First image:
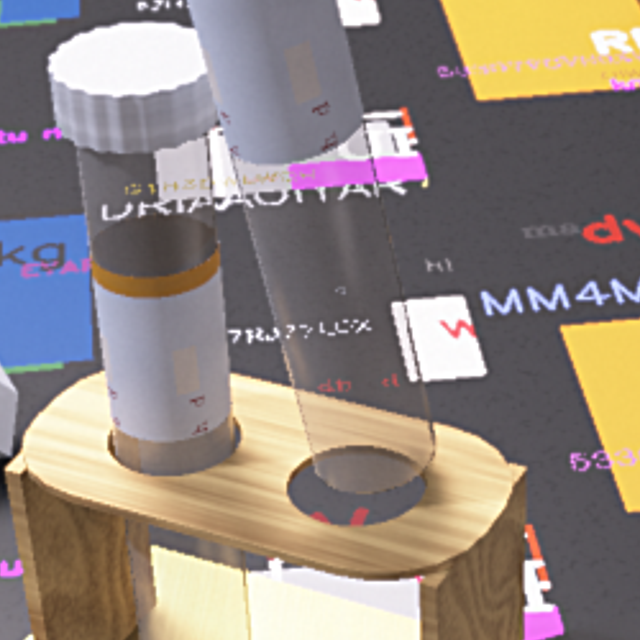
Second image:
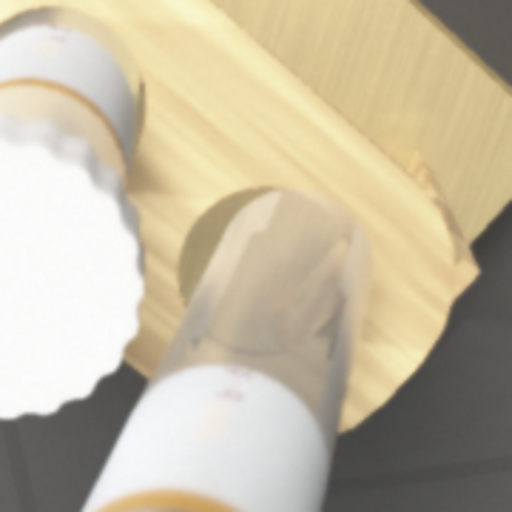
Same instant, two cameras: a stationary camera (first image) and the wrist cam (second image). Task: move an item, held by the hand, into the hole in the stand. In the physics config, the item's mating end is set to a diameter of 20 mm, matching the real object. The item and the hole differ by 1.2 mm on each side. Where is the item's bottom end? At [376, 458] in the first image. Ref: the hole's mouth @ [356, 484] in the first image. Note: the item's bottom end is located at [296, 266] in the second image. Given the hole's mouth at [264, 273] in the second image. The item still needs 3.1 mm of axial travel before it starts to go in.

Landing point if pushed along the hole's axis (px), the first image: [377, 474]
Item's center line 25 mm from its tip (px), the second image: [270, 336]
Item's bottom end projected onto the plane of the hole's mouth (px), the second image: [295, 258]
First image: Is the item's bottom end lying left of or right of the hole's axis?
Right
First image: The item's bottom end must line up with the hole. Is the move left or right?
Left
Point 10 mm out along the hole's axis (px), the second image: [267, 300]
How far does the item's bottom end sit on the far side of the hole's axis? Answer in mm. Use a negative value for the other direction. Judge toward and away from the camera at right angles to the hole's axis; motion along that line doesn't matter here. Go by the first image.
2.7
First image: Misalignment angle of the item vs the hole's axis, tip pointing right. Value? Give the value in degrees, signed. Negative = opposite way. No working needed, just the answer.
10
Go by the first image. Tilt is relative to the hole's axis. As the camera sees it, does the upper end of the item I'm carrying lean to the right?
No
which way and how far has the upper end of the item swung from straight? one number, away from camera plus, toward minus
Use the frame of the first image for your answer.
-2°
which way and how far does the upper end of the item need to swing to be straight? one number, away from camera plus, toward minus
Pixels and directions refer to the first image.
+2°
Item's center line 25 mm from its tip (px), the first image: [344, 329]
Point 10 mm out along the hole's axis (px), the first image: [353, 432]
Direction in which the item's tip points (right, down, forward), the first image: [0.20, 0.74, 0.64]
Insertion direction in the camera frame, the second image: [0.00, -0.53, 0.85]
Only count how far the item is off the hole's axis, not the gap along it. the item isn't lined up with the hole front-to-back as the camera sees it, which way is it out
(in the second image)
forward, toward the camera
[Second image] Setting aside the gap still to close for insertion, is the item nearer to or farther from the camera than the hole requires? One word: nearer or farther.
nearer
